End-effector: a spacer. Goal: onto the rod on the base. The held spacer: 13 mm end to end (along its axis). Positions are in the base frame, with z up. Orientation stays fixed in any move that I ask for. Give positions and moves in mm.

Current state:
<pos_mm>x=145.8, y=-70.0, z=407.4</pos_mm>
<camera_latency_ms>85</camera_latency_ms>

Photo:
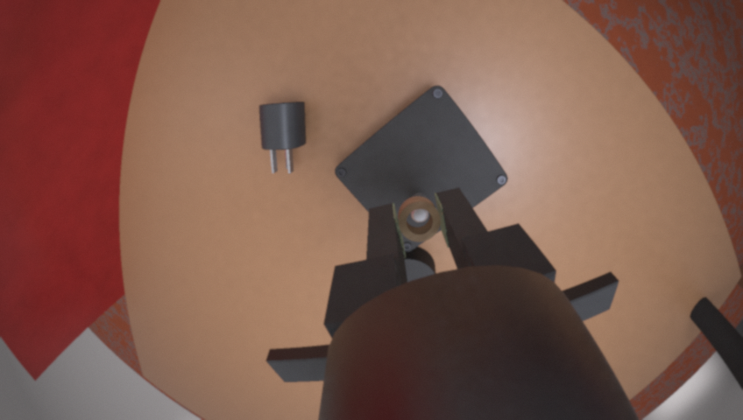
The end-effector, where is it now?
x=145.8, y=-70.0, z=407.4
